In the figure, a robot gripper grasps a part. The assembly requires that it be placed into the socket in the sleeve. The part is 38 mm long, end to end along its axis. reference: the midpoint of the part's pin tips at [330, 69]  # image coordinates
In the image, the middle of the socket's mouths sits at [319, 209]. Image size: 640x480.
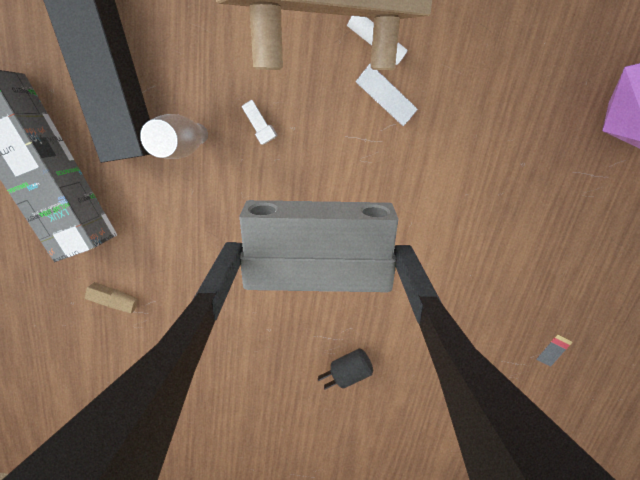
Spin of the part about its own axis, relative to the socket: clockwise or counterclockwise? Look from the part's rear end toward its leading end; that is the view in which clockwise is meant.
Counterclockwise
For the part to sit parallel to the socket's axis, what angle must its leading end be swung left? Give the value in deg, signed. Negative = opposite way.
+0.2
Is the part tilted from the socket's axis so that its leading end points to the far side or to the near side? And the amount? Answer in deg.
3.5° to the near side
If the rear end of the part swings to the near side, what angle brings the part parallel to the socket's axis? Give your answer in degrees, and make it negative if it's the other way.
+3.5
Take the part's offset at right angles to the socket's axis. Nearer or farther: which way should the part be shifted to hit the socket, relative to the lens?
Nearer
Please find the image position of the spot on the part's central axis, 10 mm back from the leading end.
[331, 30]
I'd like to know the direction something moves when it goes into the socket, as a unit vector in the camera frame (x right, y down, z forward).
[-0.02, 0.86, 0.51]
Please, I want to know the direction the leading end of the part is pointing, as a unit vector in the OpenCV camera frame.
[-0.01, 0.89, 0.45]
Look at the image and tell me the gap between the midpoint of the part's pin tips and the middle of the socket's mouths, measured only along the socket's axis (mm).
45.1
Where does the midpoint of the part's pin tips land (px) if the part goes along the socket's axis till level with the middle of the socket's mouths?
[326, 207]
